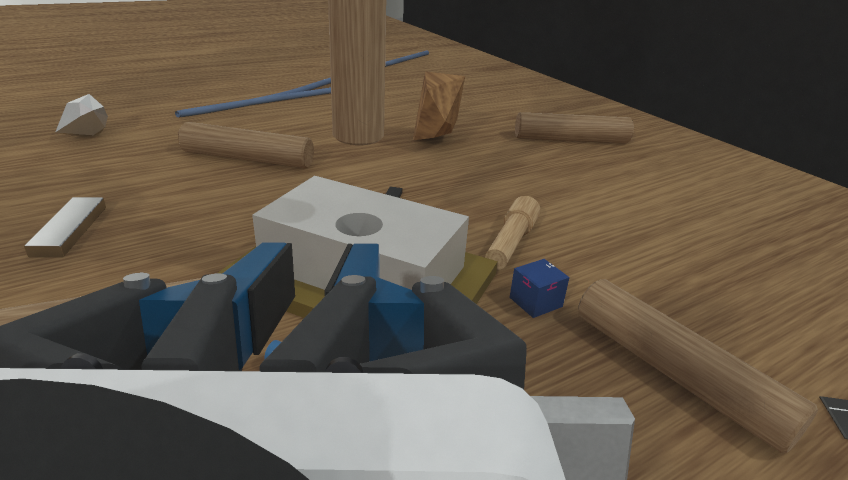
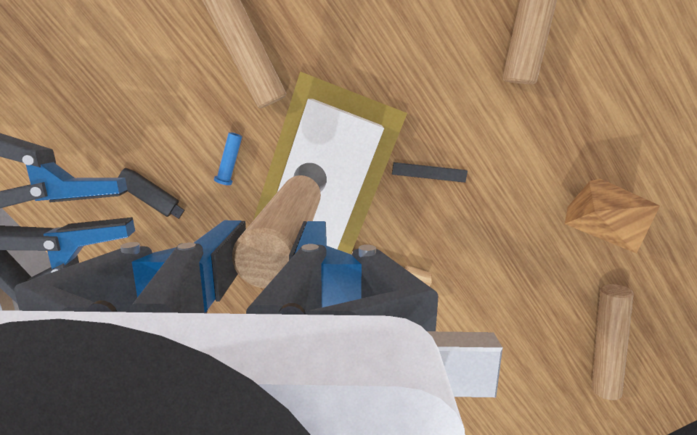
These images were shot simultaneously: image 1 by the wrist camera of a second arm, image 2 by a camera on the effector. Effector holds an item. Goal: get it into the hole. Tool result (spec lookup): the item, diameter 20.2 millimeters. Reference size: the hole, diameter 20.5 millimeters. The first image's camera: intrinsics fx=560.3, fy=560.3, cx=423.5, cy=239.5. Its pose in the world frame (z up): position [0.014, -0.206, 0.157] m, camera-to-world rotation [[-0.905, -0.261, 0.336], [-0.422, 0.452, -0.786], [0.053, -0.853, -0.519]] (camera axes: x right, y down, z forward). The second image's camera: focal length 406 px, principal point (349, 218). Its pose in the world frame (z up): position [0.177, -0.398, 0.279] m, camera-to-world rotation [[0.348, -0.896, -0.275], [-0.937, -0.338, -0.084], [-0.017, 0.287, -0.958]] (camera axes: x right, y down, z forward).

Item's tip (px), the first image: (358, 136)
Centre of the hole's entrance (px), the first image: (359, 224)
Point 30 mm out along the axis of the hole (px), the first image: (358, 159)
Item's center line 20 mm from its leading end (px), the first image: (358, 86)
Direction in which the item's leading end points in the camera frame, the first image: [-0.05, 0.85, 0.52]
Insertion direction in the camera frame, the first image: [-0.05, 0.85, 0.52]
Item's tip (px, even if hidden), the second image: (301, 194)
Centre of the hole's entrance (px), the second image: (310, 179)
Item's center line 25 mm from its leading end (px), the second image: (294, 206)
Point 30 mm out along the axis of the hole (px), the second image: (303, 190)
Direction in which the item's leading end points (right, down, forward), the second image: [0.02, -0.29, 0.96]
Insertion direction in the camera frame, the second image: [0.02, -0.29, 0.96]
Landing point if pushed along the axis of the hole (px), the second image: (310, 179)
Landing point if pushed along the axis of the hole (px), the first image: (359, 224)
